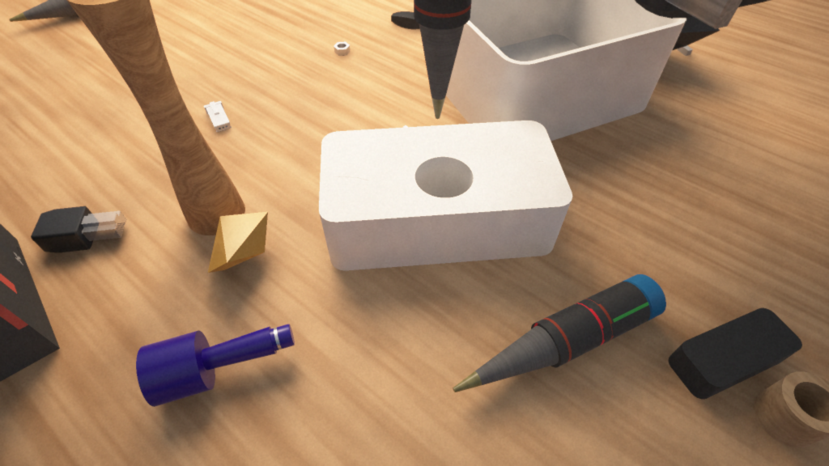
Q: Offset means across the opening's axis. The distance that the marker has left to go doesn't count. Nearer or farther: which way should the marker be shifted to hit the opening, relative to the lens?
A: Nearer

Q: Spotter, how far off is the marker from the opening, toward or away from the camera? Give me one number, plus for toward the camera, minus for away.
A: -3.7 mm

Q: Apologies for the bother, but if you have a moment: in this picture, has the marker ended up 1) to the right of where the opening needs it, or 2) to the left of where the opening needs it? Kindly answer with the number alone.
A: 2
